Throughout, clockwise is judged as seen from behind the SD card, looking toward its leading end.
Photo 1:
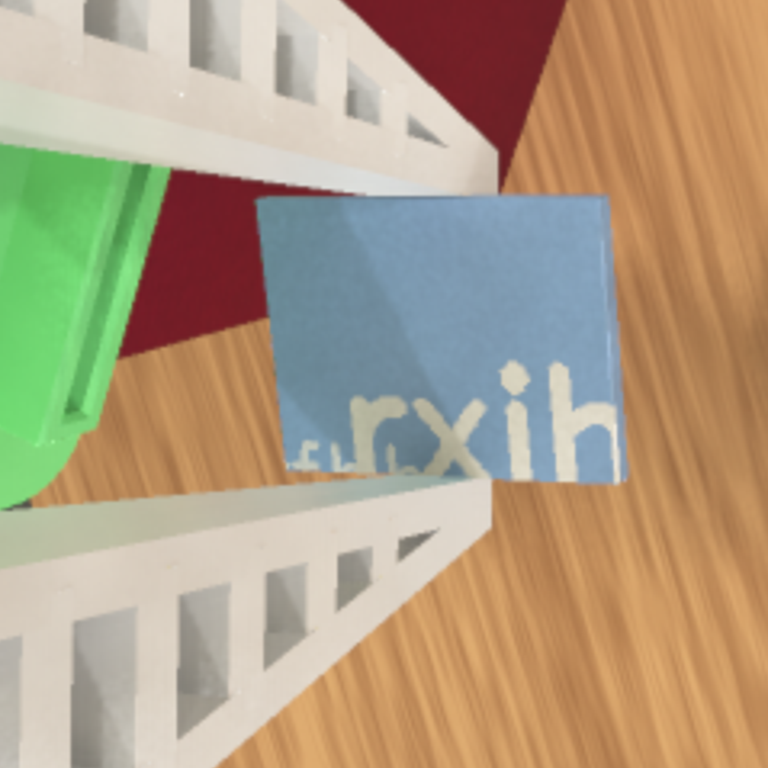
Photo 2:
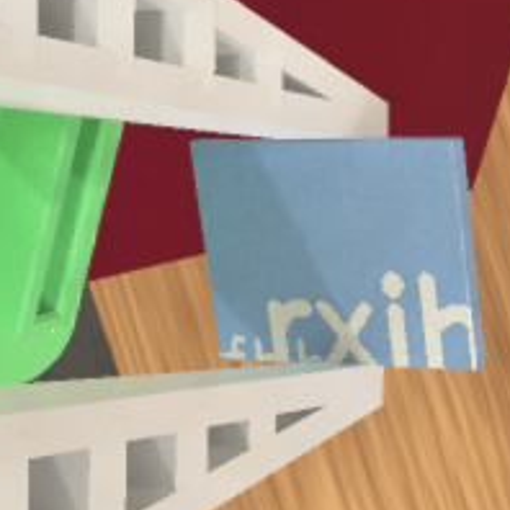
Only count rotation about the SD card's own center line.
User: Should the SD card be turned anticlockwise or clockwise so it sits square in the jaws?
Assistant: Clockwise
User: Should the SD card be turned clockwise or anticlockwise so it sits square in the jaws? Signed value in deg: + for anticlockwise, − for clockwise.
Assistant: -12.2
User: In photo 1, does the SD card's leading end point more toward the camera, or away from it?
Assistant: Away
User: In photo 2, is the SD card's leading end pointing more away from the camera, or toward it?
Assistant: Away
